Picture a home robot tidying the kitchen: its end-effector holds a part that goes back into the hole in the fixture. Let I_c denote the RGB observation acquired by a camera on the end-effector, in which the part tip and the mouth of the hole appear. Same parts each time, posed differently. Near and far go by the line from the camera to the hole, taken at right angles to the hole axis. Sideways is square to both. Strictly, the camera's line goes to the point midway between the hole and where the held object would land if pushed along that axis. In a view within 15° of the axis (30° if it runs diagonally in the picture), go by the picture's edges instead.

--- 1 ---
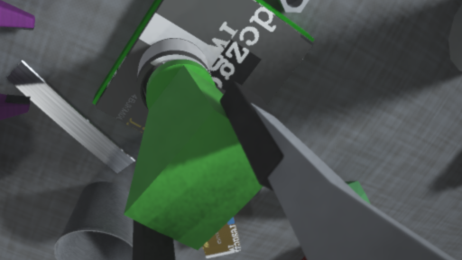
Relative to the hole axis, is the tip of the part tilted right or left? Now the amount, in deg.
Left, 4°

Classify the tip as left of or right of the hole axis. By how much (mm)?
Right, 2 mm

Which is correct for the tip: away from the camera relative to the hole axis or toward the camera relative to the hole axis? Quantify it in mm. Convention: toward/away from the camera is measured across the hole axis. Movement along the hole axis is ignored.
Toward, 5 mm
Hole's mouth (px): (174, 90)
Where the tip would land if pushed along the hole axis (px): (178, 81)

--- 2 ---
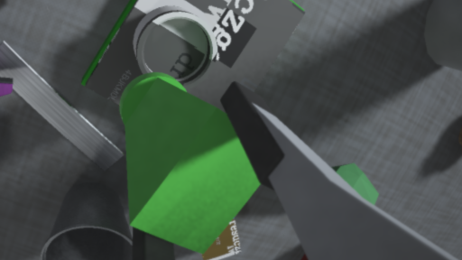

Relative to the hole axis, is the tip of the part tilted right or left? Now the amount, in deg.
Left, 6°

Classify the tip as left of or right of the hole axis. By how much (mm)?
Left, 22 mm

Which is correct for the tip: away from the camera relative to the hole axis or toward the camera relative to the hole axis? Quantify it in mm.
Away, 15 mm
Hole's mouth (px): (177, 52)
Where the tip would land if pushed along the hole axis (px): (150, 99)
